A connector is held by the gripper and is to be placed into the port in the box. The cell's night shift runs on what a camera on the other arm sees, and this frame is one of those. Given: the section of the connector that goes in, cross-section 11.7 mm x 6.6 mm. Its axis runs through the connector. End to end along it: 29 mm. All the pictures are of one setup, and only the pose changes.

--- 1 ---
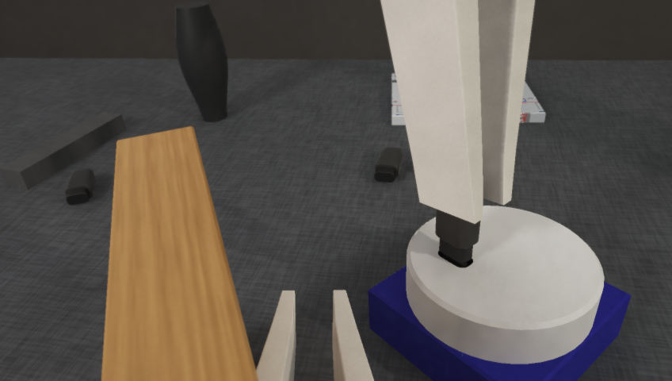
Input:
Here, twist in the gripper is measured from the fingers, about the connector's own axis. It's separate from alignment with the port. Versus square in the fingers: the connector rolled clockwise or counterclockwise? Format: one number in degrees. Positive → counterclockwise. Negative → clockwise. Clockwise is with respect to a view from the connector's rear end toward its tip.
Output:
-2.6

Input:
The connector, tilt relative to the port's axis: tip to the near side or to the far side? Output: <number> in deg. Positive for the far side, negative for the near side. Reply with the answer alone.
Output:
-3.0

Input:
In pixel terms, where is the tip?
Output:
(455, 253)

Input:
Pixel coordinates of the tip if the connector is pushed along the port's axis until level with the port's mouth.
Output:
(455, 256)

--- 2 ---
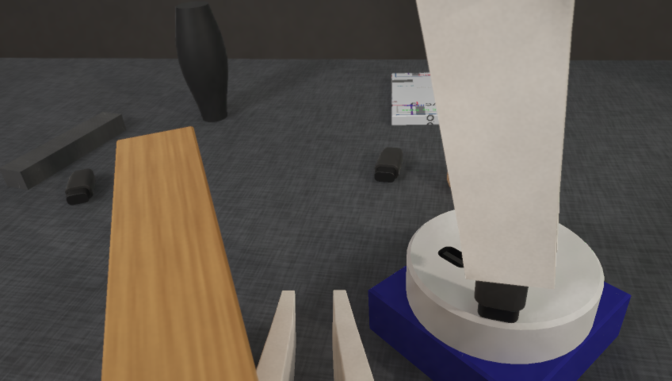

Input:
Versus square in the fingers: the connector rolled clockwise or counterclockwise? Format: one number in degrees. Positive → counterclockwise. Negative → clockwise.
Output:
1.6

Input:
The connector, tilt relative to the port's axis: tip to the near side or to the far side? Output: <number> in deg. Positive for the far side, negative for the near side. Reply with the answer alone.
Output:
3.6

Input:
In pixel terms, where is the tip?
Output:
(497, 312)

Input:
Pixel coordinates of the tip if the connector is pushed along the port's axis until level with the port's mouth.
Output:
(497, 313)

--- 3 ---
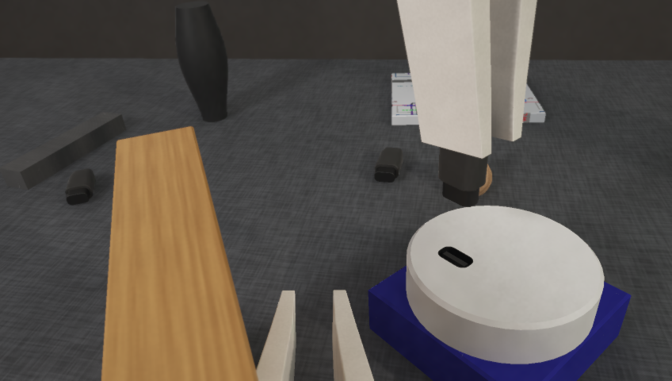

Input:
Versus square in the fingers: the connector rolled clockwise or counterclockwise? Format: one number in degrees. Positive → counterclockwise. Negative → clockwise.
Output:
0.0

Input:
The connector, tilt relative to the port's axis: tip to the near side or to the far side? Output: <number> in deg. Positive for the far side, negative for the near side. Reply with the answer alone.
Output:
0.0

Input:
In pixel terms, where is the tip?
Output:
(459, 198)

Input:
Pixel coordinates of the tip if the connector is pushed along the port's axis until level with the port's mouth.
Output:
(455, 256)

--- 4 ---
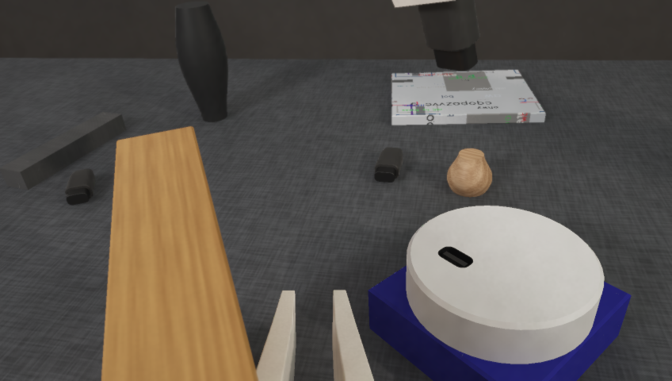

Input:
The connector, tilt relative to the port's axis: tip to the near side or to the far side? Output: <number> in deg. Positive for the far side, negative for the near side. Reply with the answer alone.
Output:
8.6

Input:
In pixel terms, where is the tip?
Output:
(457, 64)

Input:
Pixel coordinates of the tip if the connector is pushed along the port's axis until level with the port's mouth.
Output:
(444, 253)

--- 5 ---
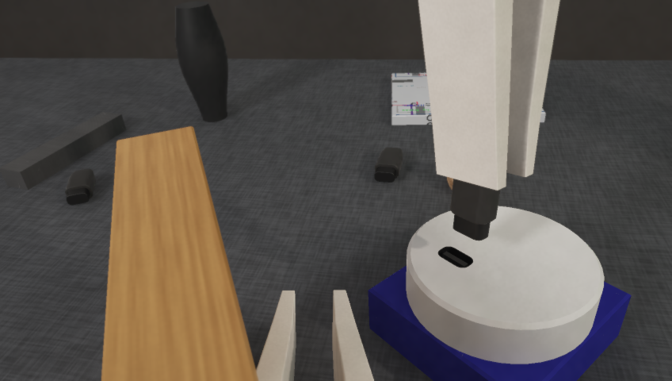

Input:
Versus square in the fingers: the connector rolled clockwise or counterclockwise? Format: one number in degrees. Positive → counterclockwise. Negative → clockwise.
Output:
0.0

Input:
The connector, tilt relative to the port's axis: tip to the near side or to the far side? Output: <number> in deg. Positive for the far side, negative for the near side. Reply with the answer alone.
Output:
-6.5

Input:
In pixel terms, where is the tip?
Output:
(470, 232)

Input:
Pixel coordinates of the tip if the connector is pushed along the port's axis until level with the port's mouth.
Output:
(467, 261)

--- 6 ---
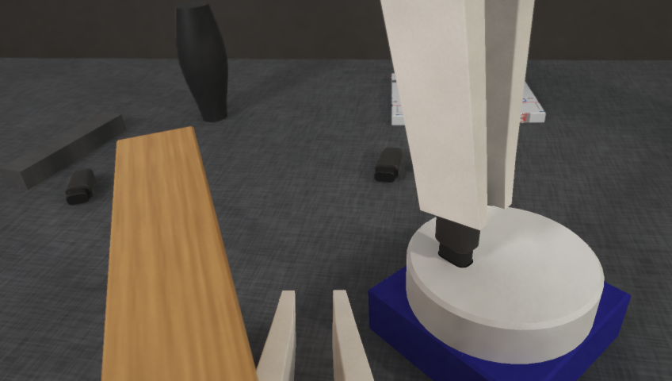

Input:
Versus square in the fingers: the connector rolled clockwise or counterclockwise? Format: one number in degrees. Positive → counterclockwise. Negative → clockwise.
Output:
-5.4

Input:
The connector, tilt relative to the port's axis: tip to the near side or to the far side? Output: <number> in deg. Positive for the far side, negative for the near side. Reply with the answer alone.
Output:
0.3

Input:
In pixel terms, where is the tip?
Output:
(455, 256)

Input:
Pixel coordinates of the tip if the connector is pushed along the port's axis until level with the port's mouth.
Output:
(455, 257)

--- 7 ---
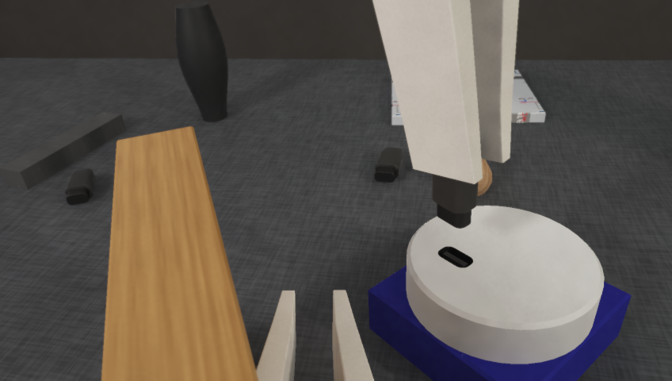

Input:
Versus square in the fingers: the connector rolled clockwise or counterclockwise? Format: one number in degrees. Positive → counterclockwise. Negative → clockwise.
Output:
-9.3

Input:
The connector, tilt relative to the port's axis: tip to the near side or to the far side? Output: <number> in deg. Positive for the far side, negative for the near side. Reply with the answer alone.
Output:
0.6

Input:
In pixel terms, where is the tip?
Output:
(453, 218)

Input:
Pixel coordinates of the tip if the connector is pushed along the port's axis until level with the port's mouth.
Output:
(450, 256)

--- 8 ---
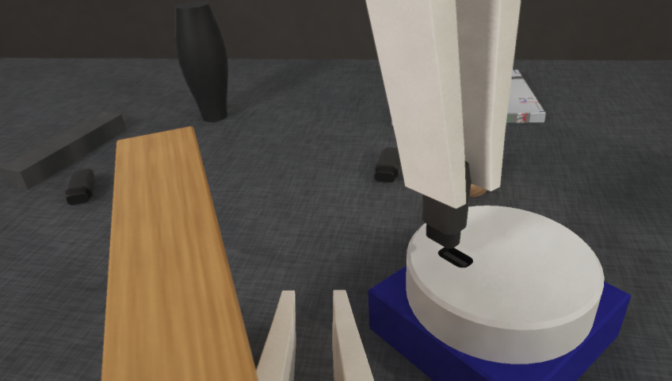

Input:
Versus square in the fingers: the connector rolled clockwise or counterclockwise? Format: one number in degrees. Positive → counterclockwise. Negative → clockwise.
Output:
5.9

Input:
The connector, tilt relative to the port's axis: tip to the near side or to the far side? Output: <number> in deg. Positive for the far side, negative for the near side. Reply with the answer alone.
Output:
0.5

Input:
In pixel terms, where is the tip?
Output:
(442, 238)

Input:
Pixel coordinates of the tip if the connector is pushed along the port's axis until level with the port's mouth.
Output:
(441, 260)
